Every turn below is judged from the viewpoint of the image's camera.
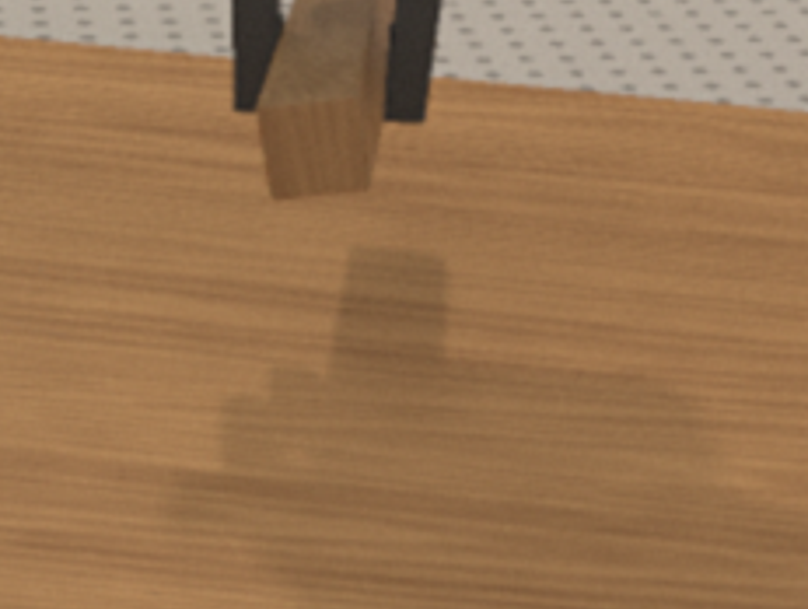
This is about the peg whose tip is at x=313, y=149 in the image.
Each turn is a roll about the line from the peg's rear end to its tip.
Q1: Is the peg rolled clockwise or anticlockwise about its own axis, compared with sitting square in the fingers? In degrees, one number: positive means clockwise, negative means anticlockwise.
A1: -11

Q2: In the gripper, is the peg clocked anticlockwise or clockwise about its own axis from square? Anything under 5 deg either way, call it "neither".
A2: Anticlockwise
